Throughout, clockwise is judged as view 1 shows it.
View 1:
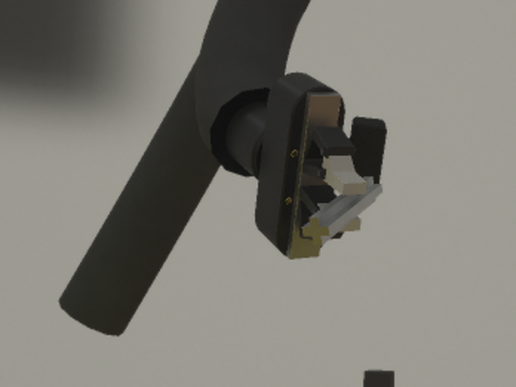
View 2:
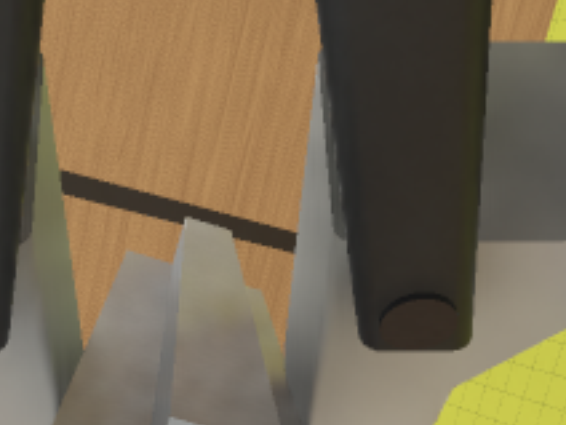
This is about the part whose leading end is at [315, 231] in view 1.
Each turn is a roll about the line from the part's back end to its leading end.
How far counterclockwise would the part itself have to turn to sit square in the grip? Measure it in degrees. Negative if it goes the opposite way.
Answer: -17
